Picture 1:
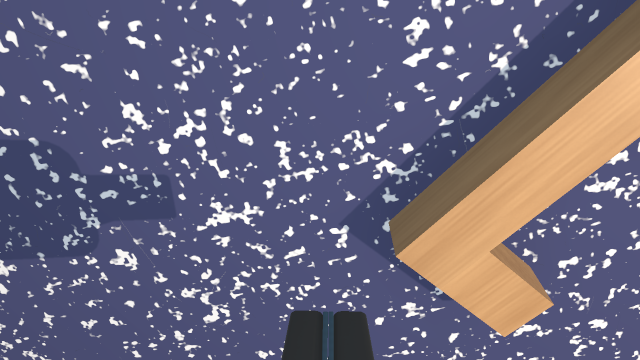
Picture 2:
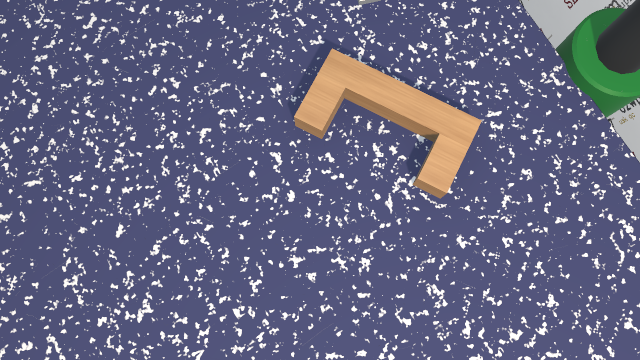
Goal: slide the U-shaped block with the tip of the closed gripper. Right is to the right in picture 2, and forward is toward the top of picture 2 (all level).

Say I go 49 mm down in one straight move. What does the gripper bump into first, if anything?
Nothing
